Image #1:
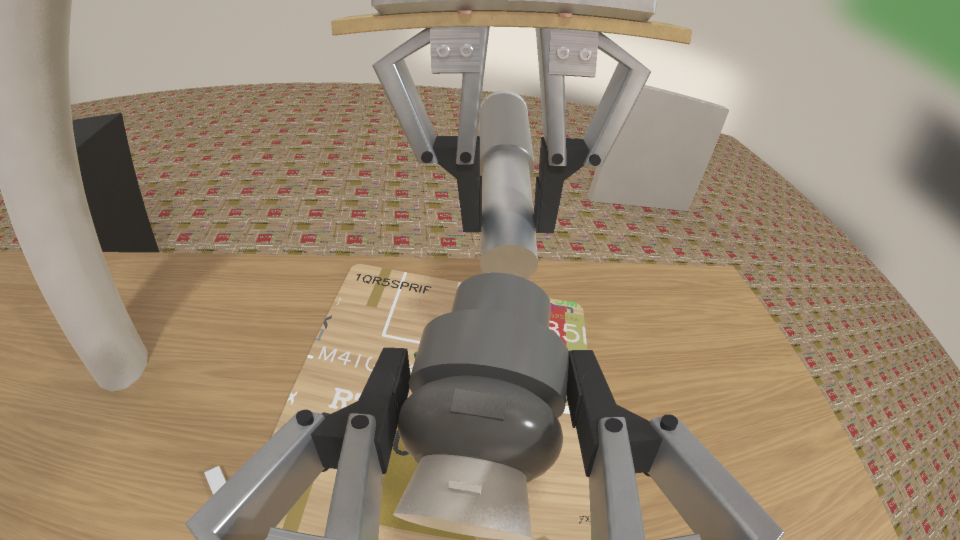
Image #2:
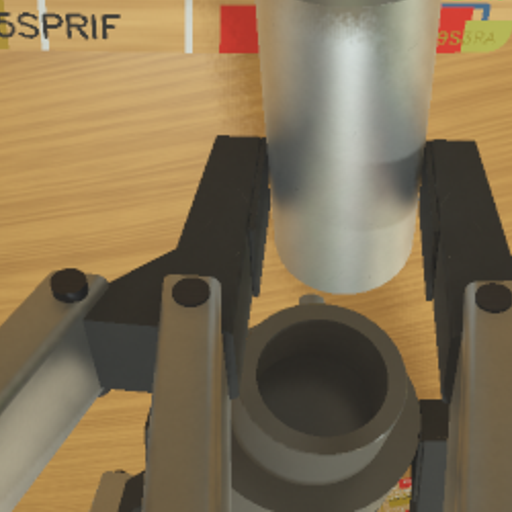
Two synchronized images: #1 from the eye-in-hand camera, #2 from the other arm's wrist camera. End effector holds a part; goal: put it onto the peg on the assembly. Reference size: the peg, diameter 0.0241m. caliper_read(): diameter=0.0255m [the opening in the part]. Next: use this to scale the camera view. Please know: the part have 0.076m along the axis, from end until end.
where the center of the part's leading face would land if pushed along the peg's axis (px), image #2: (321, 304)
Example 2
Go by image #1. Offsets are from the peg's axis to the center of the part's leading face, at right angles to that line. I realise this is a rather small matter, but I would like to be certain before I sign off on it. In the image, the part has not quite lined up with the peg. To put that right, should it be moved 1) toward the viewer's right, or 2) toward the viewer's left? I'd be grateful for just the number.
1
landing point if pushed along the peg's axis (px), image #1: (501, 241)
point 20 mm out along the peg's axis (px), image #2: (342, 291)
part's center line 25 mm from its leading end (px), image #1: (491, 366)
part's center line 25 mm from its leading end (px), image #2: (306, 421)
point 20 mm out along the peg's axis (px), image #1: (510, 304)
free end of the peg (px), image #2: (343, 235)
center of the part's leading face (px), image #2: (322, 376)
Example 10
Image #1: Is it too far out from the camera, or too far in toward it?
Too far in toward the camera, 14.2 mm.
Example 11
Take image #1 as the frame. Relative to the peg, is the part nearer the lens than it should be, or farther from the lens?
Nearer
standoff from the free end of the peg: 29.4 mm
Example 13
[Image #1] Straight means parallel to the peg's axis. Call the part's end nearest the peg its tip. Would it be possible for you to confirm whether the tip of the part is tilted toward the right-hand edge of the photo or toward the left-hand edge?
It is tilted toward the right-hand edge.
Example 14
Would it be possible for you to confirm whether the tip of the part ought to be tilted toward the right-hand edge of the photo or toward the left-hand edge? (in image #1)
It ought to be tilted toward the left-hand edge.
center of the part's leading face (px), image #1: (502, 302)
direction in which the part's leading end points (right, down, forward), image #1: [0.17, -0.76, 0.63]
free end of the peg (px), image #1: (509, 264)
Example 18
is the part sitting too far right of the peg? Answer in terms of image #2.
no
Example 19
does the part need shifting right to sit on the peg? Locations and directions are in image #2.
yes
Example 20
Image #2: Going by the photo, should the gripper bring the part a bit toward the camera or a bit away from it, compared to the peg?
A bit away from the camera, 14.0 mm.
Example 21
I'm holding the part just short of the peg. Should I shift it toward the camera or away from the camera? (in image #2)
I should shift it away from the camera.
